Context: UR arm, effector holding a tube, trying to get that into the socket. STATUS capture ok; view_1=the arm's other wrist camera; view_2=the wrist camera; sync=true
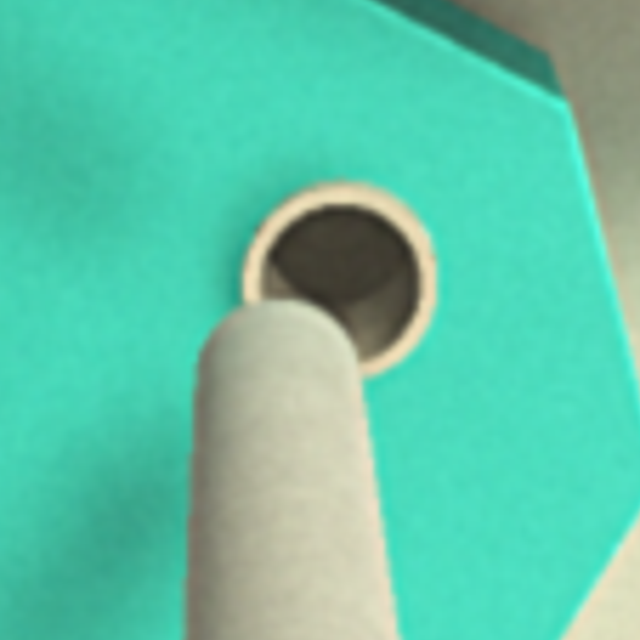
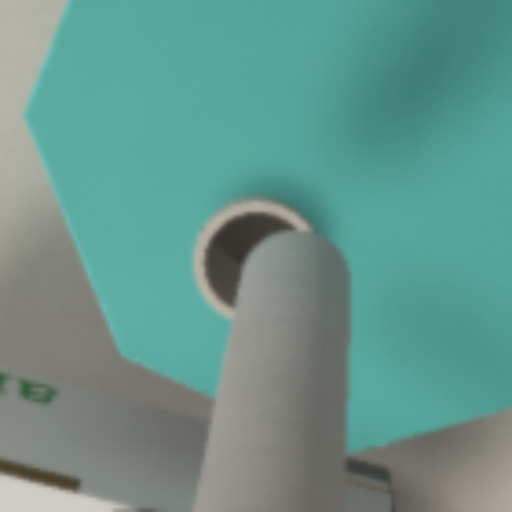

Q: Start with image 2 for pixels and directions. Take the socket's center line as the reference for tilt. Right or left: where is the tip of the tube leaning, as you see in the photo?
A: right
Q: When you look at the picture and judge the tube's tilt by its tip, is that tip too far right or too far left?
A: The tip is too far right.
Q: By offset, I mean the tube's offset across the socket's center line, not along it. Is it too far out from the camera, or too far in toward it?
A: Too far in toward the camera, 3.3 mm.
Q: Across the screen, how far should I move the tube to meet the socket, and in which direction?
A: 5.0 mm to the left
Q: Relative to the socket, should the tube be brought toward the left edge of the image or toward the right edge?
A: It should be brought toward the left edge.
